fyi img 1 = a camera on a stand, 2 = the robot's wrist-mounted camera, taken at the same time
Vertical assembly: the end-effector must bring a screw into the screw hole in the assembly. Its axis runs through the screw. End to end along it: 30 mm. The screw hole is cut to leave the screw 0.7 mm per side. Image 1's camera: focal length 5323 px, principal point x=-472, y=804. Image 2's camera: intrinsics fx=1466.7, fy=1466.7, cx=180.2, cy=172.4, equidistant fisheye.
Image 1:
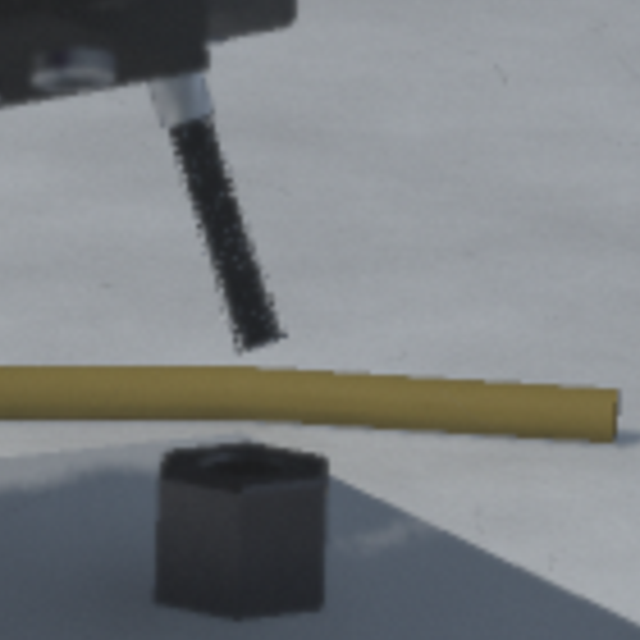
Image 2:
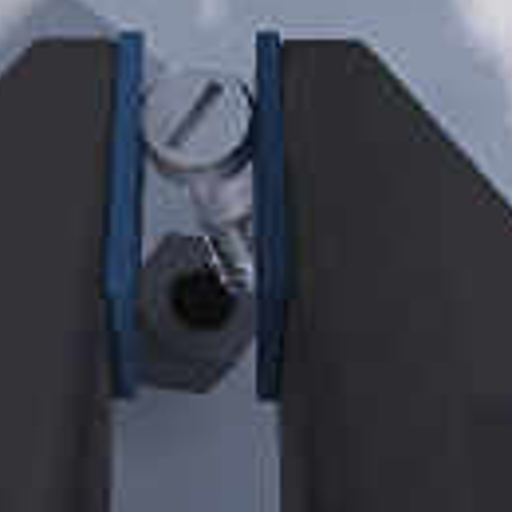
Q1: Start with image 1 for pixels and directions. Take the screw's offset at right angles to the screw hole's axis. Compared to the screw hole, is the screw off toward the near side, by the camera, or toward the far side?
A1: Toward the near side, 1 mm.
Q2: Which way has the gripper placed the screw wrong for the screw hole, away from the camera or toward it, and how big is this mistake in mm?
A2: Toward the camera, 1 mm.
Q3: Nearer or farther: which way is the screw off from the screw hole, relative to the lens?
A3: Nearer
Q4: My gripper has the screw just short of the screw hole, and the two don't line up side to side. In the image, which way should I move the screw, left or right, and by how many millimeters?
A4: Left, 1 mm
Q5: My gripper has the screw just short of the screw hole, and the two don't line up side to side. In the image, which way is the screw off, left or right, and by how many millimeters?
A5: Right, 1 mm
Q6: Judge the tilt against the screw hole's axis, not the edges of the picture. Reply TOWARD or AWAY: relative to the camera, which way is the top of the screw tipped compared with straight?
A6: AWAY
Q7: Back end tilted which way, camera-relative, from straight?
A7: Away from the camera.
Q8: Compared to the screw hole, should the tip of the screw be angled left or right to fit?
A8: Left.
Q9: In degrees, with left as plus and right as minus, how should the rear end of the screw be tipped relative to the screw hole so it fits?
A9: -20°
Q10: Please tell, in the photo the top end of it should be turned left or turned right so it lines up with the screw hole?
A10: right
